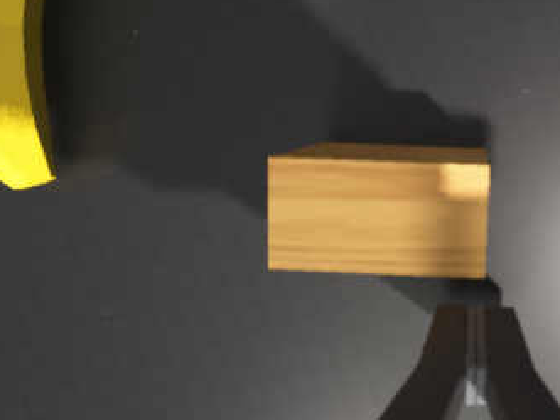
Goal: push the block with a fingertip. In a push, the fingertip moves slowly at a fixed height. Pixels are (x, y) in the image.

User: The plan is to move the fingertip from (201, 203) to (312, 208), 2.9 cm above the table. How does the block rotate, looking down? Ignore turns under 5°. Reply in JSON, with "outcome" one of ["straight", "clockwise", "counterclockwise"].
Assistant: {"outcome": "straight"}
